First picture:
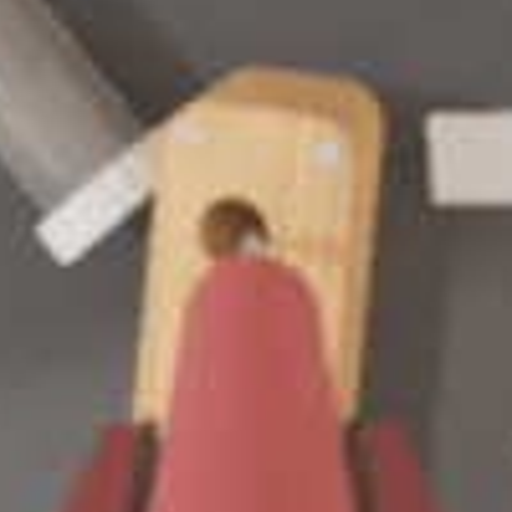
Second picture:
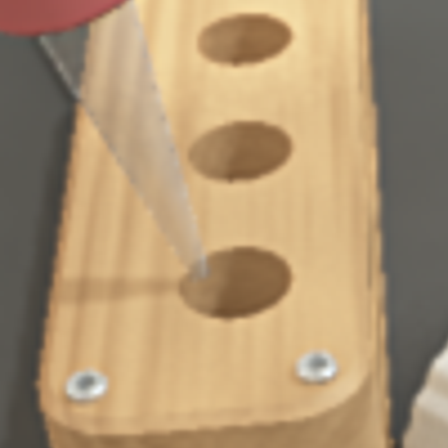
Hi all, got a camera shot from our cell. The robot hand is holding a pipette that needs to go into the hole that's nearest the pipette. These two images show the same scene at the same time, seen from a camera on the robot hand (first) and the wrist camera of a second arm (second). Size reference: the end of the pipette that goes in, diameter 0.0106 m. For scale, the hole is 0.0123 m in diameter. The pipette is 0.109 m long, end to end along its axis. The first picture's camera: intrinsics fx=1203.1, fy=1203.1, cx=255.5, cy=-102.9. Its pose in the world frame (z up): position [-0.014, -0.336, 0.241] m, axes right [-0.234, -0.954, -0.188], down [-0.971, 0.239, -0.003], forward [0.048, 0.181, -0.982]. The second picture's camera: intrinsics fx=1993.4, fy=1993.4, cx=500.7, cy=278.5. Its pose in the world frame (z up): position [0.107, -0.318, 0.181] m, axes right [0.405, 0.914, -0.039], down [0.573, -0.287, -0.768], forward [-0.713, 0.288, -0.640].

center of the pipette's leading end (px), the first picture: [252, 238]
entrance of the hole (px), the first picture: [232, 232]
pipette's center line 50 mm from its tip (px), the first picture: [252, 354]
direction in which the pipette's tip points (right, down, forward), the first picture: [0.00, 0.00, 1.00]
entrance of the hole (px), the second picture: [236, 282]
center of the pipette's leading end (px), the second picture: [200, 274]
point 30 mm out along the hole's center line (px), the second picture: [198, 48]
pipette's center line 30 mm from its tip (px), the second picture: [100, 49]
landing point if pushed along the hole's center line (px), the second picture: [201, 284]
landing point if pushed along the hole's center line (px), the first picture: [254, 236]
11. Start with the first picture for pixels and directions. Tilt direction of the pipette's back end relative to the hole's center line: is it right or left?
right
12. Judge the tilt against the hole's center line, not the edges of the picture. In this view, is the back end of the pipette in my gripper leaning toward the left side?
No
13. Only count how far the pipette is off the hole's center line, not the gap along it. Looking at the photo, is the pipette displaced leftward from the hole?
No
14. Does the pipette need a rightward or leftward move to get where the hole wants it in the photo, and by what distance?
Leftward, 3.7 mm
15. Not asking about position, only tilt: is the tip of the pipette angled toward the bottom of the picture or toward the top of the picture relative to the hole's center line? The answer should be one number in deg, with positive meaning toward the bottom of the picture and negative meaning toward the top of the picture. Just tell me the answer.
0
